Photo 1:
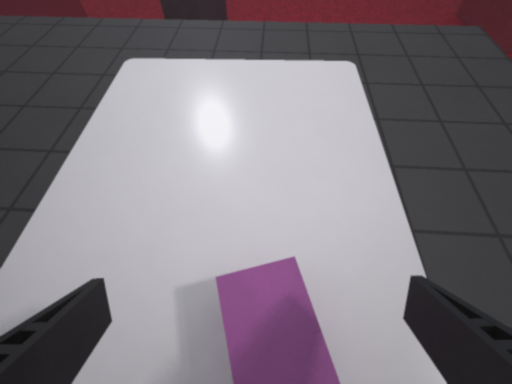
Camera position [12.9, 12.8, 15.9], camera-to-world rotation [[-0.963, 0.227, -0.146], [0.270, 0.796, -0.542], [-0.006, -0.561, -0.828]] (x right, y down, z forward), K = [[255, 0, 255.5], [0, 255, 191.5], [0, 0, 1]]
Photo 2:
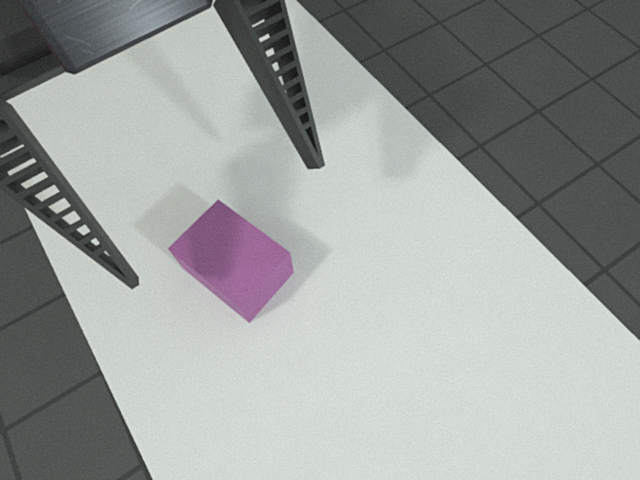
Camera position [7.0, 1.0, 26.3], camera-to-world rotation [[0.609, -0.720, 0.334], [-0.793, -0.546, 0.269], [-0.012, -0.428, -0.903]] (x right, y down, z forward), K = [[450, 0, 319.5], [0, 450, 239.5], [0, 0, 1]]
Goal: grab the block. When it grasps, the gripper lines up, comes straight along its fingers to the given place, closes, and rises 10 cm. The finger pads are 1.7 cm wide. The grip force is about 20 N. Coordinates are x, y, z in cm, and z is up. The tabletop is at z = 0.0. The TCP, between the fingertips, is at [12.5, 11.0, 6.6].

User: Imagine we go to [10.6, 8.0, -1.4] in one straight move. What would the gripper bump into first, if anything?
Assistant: The table
